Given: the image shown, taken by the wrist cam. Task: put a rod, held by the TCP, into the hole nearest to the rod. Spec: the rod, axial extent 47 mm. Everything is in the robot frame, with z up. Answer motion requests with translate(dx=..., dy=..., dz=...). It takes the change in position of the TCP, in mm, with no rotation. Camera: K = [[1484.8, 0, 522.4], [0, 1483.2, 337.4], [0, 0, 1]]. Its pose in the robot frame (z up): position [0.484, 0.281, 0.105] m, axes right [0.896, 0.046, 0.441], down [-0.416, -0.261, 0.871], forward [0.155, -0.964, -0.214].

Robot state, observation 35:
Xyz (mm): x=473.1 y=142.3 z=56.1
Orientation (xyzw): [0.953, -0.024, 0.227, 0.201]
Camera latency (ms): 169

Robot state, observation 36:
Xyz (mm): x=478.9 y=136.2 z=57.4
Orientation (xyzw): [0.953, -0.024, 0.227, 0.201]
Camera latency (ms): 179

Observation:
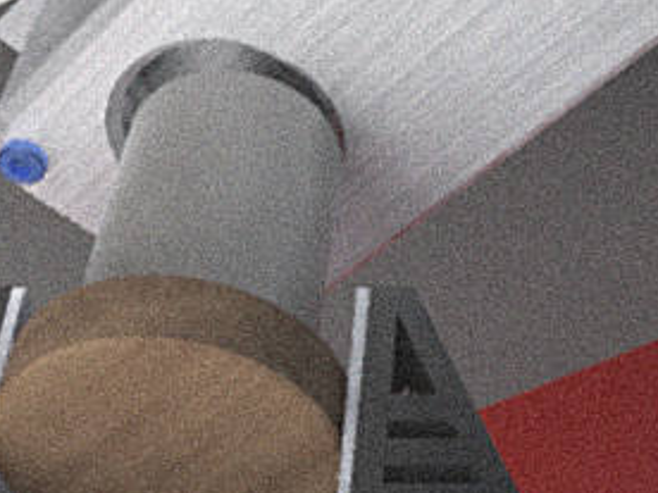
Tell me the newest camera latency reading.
179 ms

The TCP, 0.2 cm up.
translate(dx=0.0, dy=0.0, dz=2.0)

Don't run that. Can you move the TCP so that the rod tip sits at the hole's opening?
translate(dx=-0.9, dy=-0.5, dz=-1.8)
